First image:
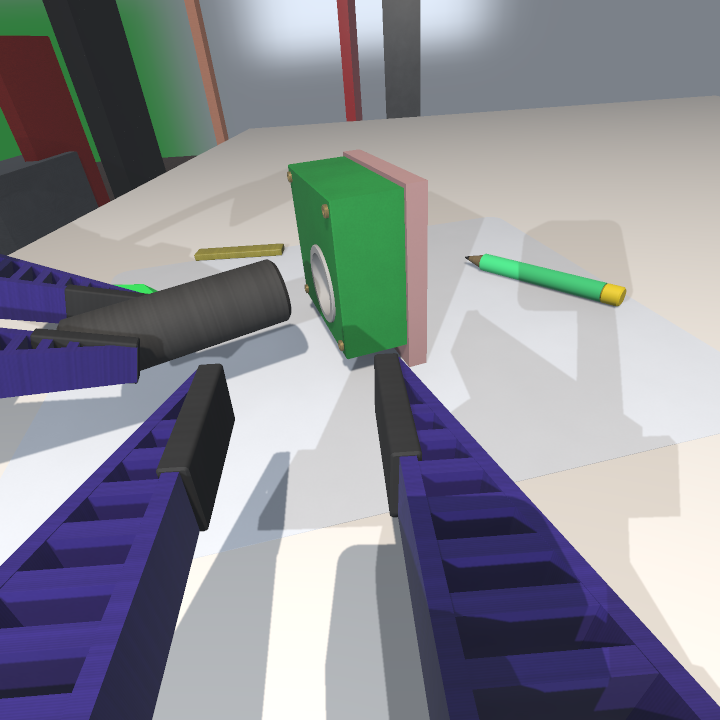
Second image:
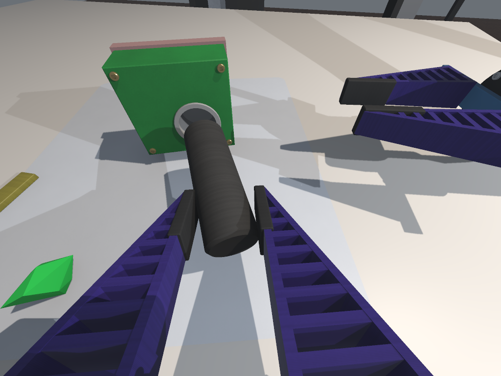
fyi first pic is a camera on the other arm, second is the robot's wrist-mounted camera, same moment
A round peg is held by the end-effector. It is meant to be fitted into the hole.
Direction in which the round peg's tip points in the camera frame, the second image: [-0.30, -0.78, 0.55]
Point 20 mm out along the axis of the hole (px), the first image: (283, 292)
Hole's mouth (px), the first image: (320, 284)
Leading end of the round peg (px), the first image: (280, 289)
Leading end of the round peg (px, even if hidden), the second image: (203, 135)
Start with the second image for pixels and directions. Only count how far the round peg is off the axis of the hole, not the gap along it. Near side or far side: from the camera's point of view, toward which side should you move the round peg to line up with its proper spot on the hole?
Far side
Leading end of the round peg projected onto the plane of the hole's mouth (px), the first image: (322, 280)
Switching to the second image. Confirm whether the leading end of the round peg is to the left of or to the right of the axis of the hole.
Right
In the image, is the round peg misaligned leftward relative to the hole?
No
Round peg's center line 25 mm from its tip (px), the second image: (209, 156)
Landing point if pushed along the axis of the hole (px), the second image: (203, 120)
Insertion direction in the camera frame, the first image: [0.94, -0.24, 0.23]
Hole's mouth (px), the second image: (198, 125)
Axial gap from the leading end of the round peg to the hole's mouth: 2.2 cm
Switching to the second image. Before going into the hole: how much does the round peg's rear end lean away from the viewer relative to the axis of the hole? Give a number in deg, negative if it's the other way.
1
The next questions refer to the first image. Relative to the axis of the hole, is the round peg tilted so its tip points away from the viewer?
Yes
